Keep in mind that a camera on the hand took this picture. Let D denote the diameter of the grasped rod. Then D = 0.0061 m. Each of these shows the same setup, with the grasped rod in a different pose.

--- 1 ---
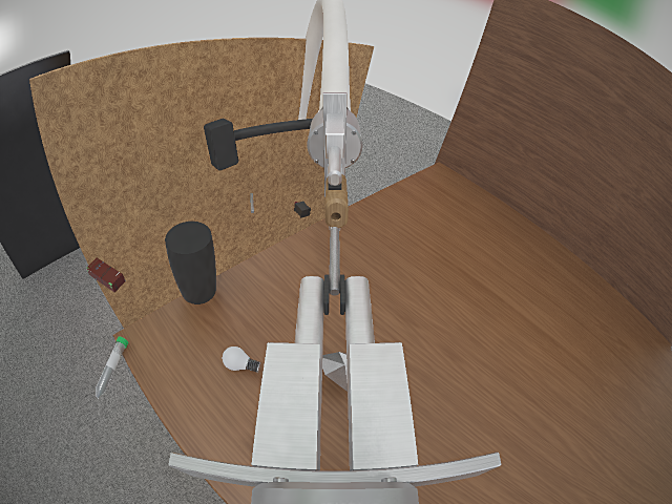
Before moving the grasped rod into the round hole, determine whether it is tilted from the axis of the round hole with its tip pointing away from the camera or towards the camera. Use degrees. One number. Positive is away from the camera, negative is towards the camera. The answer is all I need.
0

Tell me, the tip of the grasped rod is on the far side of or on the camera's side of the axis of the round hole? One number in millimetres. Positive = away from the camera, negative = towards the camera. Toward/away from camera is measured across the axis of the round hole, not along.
-3.3
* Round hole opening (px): [335, 216]

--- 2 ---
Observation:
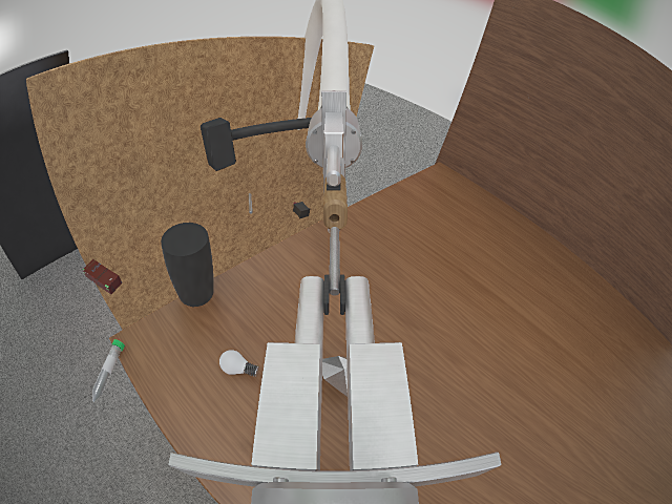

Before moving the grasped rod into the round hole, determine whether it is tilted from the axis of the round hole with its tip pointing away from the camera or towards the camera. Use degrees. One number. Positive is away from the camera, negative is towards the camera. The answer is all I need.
0

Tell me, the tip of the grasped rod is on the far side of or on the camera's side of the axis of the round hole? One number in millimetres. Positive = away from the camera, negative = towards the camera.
0.0
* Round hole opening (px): [334, 218]

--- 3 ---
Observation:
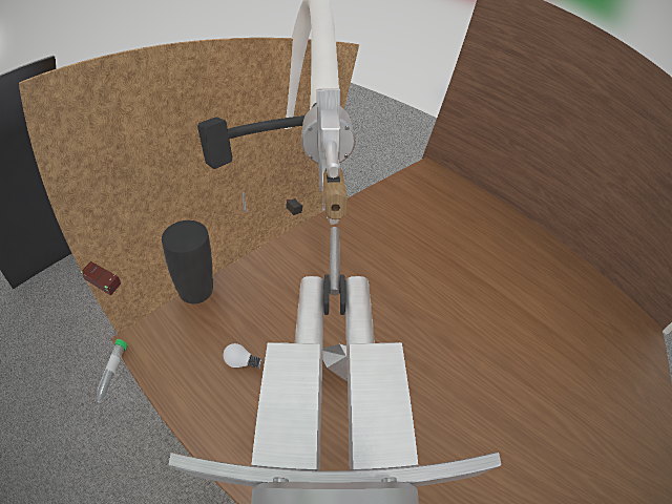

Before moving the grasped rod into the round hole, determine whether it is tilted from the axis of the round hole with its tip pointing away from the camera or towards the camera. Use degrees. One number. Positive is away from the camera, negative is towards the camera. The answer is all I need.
0

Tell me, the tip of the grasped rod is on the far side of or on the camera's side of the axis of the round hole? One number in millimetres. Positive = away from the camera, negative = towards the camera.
-1.4
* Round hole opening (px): [335, 208]

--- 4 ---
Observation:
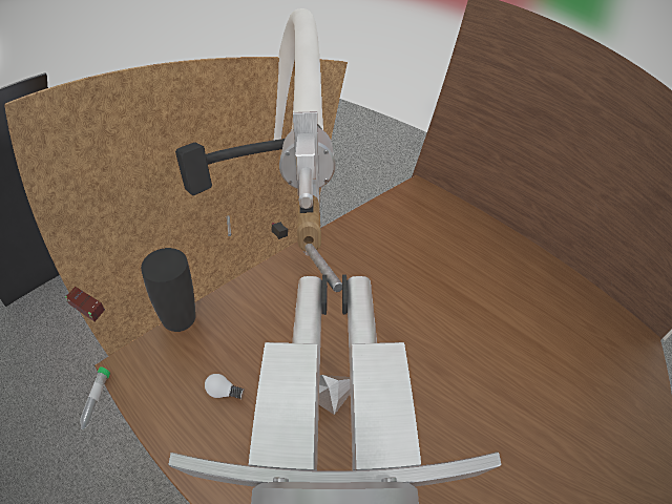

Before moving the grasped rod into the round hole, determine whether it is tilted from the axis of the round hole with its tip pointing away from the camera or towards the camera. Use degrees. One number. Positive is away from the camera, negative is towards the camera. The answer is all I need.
13

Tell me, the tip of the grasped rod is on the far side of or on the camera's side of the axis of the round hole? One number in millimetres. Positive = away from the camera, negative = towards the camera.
-1.4
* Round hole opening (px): [308, 240]

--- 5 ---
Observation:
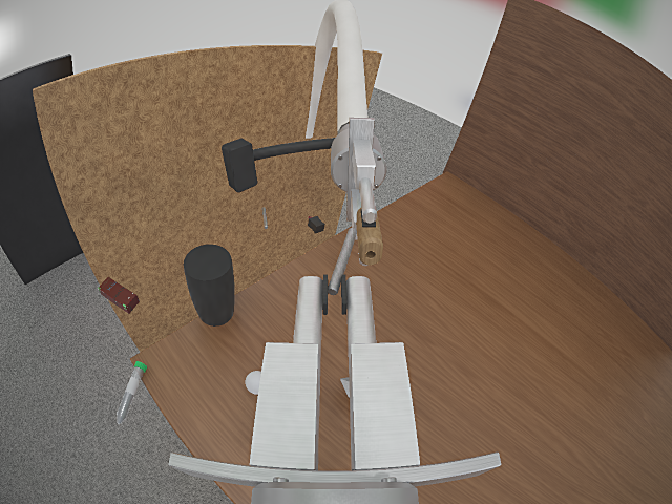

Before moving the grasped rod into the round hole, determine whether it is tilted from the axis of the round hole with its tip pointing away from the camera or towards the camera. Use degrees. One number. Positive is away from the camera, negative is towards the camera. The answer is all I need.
2

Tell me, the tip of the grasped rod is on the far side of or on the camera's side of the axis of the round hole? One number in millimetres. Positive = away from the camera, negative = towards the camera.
-25.9
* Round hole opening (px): [370, 255]
